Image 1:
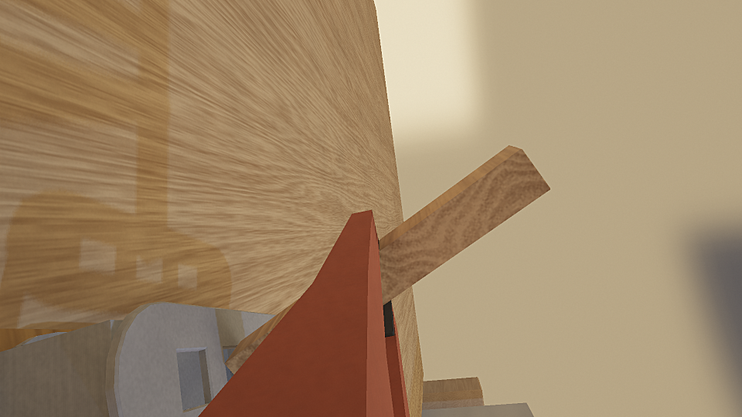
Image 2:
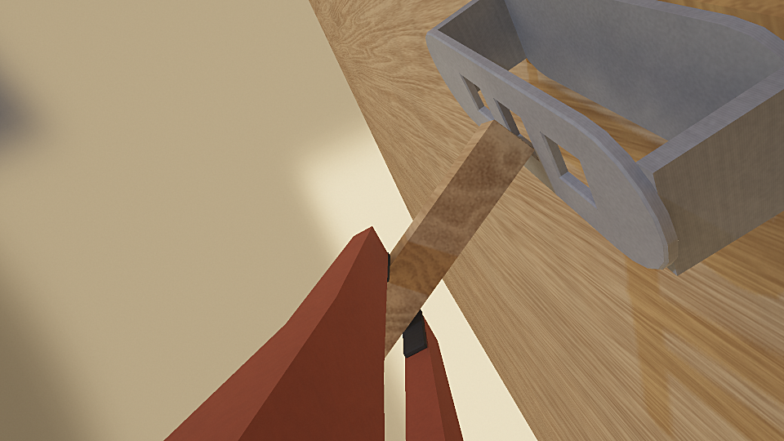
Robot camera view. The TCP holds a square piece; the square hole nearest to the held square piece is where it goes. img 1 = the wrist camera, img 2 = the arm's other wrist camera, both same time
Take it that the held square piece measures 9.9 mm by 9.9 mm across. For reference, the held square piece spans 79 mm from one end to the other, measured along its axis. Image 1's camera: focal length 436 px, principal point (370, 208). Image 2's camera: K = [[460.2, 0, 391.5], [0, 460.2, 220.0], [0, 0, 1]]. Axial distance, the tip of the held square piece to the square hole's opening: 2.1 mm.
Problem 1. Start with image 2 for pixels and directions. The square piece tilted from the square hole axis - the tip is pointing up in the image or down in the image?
up
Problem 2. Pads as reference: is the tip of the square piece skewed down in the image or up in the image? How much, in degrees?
up, 26 deg
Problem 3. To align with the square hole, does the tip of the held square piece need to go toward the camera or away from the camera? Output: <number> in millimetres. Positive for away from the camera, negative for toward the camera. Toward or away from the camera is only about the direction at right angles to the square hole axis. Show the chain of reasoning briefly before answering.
Image 2: tip at (507, 135), square hole at (516, 129)
Image 1: tip at (245, 367), square hole at (237, 370)
Let g be the gap along the axis, d the offset away from image 2's camera, and s the offset downward in image 2
s ≈ 0.0 mm
In image 2 it looks 2.0 mm out along the axis: 0.97 g + 0.22 d = 2.0
In image 1 it looks 0.0 mm across the axis (down is positive): -0.54 d - 0.84 s = 0.0
Solving: g = 2.1 mm, d = 0.0 mm
Answer: 0.0
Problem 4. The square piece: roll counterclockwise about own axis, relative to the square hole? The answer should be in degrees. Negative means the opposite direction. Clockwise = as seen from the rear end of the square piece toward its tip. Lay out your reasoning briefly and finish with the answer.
Across its tip, its midline runs from (487, 121) to (526, 149)
Matched to the square hole, that would run from (492, 121) to (520, 148)
So it's rolled about 28° counterclockwise
Answer: 28
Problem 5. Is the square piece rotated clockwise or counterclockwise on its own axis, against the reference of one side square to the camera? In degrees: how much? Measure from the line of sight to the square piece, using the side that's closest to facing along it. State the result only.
clockwise, 12 deg
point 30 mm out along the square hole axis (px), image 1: (358, 336)
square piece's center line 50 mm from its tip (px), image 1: (416, 246)
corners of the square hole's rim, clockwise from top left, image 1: (223, 347), (243, 346), (250, 390), (230, 396)
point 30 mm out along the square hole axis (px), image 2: (392, 213)
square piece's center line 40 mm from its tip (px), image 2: (393, 295)
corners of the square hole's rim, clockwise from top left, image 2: (494, 99), (520, 118), (538, 160), (512, 138)
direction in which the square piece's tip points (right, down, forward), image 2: [0.57, -0.82, -0.09]
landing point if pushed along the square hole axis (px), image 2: (516, 129)
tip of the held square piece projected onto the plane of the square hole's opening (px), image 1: (237, 370)
